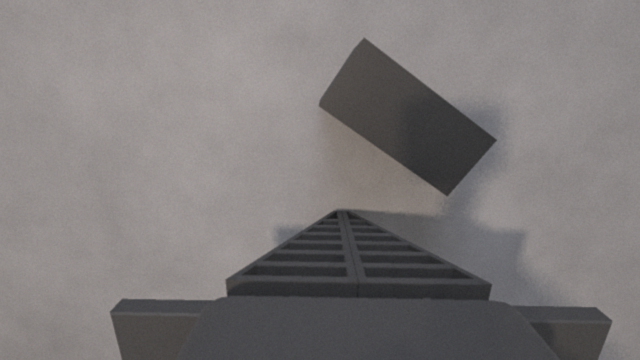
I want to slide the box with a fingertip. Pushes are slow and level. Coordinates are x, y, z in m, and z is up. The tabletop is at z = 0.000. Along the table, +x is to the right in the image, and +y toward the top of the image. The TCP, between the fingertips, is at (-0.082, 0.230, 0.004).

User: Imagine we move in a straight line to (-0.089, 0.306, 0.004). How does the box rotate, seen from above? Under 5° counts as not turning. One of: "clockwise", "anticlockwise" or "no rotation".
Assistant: clockwise

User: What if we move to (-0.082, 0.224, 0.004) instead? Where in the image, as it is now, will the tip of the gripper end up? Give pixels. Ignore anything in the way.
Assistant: (340, 230)

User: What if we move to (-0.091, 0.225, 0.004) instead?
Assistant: (323, 227)

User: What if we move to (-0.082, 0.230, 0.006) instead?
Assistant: (341, 221)
